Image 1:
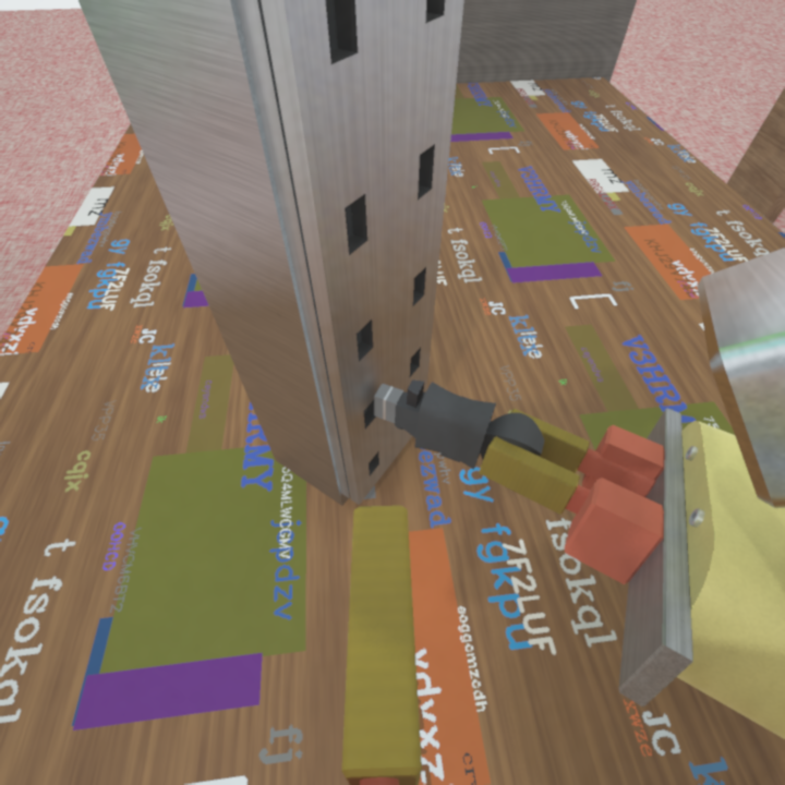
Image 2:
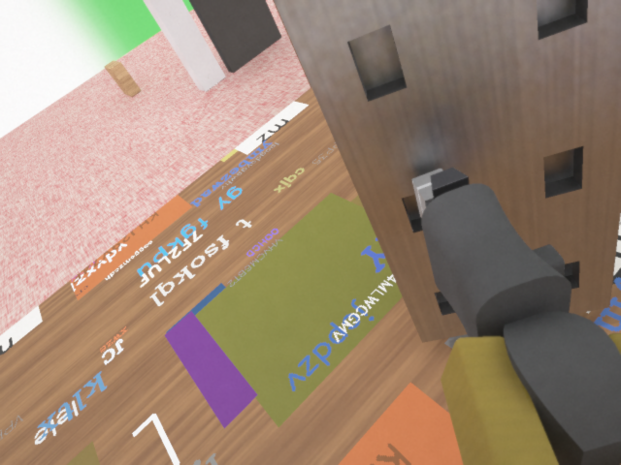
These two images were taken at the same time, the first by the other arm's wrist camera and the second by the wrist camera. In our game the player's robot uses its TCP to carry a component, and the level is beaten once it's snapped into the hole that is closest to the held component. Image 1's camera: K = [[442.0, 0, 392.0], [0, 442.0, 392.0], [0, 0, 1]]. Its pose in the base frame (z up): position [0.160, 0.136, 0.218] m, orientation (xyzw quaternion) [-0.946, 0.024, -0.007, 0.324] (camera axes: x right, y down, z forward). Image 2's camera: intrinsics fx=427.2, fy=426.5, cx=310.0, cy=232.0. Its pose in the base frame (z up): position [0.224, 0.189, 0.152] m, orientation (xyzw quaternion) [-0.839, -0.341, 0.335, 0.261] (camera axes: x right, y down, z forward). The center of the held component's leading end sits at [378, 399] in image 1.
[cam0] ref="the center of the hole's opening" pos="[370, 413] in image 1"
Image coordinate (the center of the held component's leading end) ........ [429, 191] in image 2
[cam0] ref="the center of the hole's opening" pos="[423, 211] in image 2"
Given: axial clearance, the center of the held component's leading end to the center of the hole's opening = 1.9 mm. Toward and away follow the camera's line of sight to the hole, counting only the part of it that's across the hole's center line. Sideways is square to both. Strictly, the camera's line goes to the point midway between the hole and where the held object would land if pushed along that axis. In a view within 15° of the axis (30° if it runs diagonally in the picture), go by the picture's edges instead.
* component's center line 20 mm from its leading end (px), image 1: [426, 417]
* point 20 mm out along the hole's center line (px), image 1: [413, 438]
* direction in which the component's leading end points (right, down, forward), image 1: [-0.92, -0.32, 0.24]
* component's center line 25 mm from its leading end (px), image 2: [476, 265]
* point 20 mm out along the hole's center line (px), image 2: [438, 271]
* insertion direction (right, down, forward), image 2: [0.02, -0.70, 0.71]
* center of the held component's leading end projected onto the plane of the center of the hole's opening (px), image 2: [428, 186]
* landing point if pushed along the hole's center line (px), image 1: [373, 397]

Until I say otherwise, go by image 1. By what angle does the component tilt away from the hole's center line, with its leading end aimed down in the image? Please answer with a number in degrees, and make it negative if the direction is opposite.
9

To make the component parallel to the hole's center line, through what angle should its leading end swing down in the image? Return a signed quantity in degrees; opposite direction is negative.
-9

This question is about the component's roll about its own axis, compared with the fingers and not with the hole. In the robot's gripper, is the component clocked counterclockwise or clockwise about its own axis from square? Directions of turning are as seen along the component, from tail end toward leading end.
counterclockwise

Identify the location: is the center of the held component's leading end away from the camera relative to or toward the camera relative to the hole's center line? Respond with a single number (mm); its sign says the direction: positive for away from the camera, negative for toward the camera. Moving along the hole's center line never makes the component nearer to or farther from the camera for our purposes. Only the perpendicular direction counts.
-5

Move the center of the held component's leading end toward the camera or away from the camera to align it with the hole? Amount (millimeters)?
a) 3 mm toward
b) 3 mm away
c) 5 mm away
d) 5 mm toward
c

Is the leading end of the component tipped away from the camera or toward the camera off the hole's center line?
toward

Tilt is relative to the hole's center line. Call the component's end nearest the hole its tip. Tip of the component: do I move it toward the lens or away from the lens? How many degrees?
Away from the lens, 6°

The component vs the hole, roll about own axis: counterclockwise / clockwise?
clockwise
